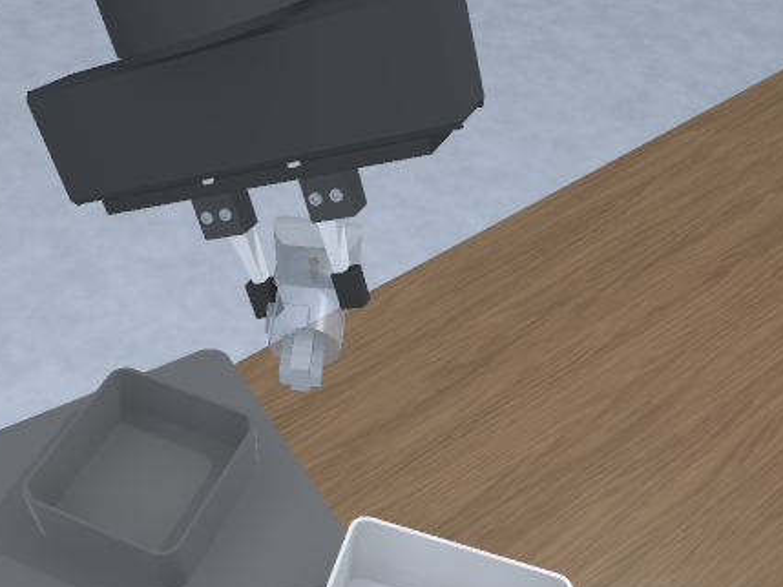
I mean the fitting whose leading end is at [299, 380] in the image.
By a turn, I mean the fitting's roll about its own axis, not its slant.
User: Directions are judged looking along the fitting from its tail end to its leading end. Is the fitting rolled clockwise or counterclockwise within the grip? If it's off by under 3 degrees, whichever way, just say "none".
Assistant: Counterclockwise

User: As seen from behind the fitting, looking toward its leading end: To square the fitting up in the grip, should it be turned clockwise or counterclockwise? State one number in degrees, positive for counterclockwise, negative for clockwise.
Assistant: -25.9
